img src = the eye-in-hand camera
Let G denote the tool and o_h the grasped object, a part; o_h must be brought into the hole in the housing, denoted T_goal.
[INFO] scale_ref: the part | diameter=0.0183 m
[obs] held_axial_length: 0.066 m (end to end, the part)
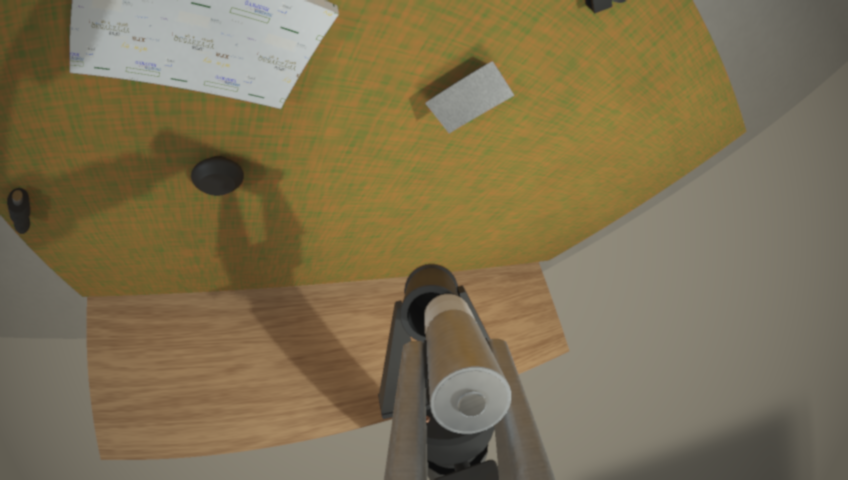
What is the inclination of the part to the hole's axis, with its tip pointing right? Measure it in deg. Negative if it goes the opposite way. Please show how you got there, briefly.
Tip at [447, 316]
50 mm back along its center line: [463, 373]
If it were straight, that would be at [455, 373]
The difference has a component of 7.7 px right
At about 3.82 px/mm, that's 7.7 / 3.82 = 2.0 mm
Its tail end leans asin(2.0 / 50) = 2° that way, so its tip points left
=> -2
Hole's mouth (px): [431, 315]
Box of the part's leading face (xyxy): [424, 294, 470, 337]
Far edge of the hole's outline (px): [432, 337]
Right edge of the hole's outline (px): [455, 313]
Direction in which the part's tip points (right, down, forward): [-0.02, -0.09, 1.00]
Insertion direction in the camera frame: [0.02, -0.09, 1.00]
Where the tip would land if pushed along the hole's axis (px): [447, 315]
